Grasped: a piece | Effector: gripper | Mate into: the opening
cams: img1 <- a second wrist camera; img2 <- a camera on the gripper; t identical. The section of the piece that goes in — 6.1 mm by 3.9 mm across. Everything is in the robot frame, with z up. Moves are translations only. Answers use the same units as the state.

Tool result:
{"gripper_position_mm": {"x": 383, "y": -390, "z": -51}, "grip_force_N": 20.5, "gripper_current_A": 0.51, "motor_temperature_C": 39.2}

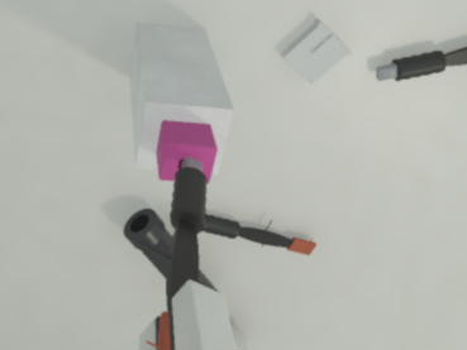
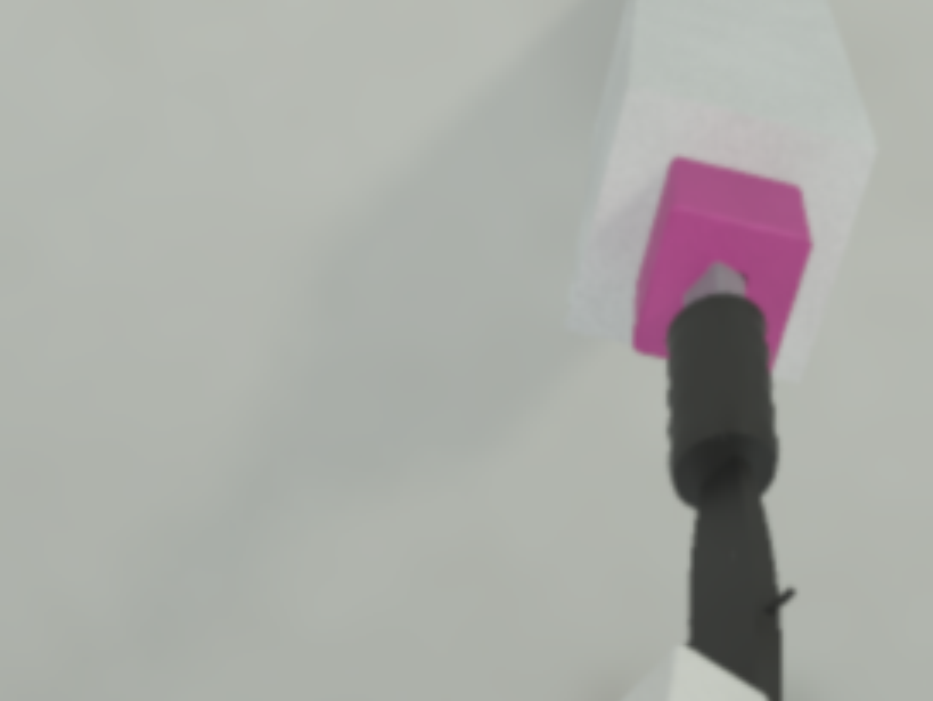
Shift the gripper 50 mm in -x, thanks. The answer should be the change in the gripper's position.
{"x": -50, "y": 0, "z": 0}
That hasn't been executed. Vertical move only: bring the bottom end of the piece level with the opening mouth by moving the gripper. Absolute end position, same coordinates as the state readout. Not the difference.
{"x": 383, "y": -390, "z": -52}
